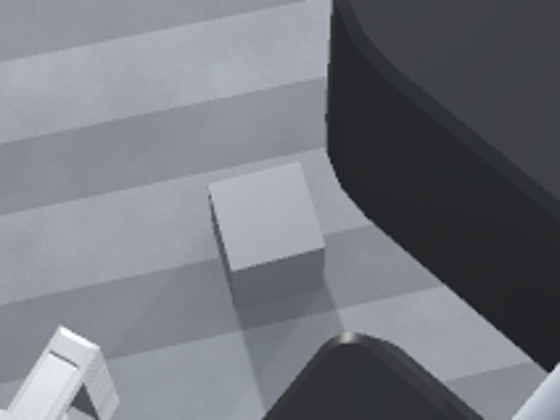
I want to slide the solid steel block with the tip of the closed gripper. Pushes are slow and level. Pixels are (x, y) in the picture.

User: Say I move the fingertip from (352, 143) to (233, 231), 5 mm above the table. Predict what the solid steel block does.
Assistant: It slides, and turns counterclockwise by about 50° (seen from above).

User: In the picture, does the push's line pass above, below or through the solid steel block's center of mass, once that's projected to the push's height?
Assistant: Above it

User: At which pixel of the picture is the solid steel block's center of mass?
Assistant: (266, 237)

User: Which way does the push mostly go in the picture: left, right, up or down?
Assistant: left
